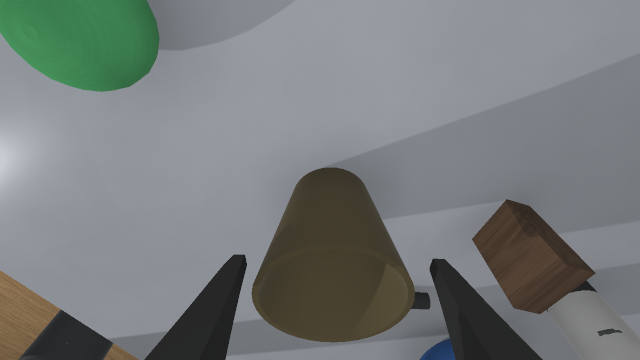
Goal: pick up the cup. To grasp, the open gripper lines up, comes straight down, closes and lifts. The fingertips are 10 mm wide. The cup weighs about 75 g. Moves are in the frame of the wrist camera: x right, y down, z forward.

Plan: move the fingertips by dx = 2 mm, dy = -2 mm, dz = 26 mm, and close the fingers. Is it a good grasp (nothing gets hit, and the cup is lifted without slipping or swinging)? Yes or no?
Yes

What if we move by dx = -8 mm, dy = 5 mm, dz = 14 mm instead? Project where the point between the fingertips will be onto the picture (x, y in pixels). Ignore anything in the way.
(323, 263)

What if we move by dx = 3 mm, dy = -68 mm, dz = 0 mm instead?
(344, 137)
